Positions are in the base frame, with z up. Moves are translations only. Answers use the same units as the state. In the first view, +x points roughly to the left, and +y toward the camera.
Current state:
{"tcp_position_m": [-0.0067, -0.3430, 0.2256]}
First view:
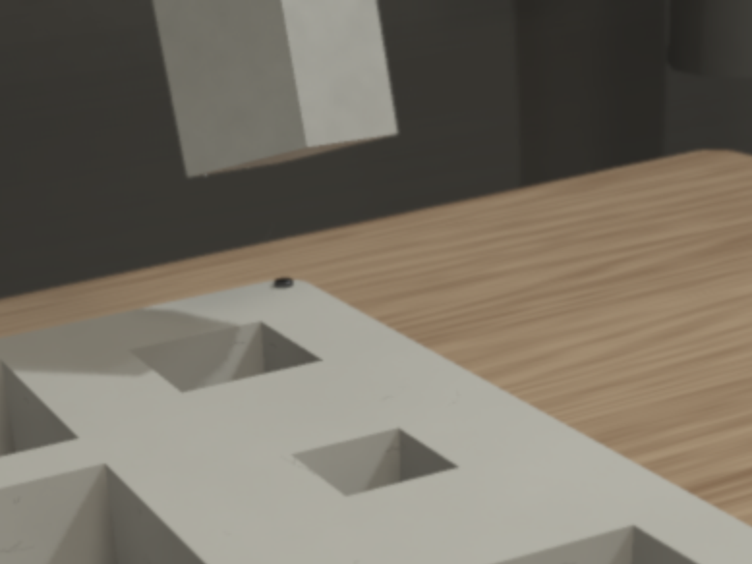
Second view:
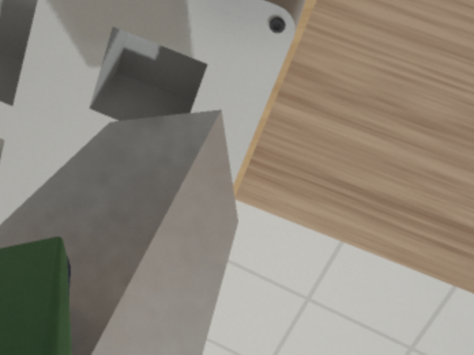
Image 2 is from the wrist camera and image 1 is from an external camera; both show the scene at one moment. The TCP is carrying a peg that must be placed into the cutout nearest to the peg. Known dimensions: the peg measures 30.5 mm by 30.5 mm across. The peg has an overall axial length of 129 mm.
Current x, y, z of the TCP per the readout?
[-0.0067, -0.3430, 0.2256]
